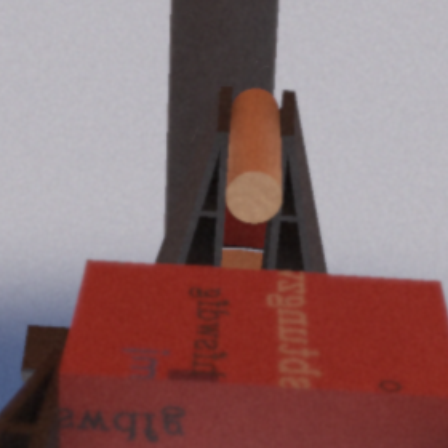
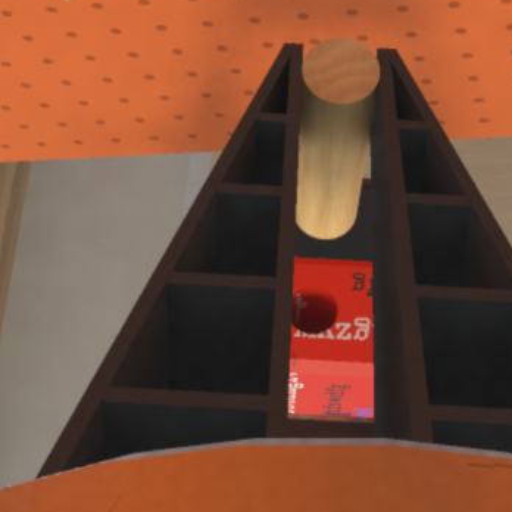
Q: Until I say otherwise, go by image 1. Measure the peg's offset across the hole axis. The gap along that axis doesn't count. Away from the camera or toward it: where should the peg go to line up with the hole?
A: Toward it
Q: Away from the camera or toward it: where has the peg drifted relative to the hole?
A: Away from it
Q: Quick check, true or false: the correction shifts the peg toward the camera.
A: True
